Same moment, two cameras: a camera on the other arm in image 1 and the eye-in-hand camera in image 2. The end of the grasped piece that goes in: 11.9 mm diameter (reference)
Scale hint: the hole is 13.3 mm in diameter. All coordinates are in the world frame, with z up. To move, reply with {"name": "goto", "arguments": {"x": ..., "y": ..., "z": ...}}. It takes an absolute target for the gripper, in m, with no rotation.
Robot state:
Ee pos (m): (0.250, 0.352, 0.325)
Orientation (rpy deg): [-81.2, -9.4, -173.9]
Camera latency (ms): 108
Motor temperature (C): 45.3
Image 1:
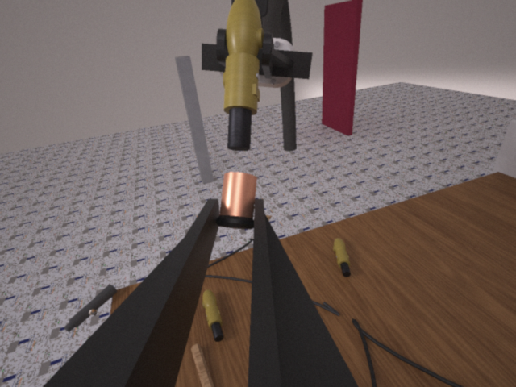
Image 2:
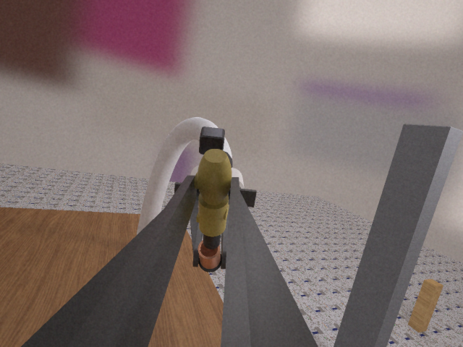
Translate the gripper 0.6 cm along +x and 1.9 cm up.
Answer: {"name": "goto", "arguments": {"x": 0.256, "y": 0.352, "z": 0.344}}
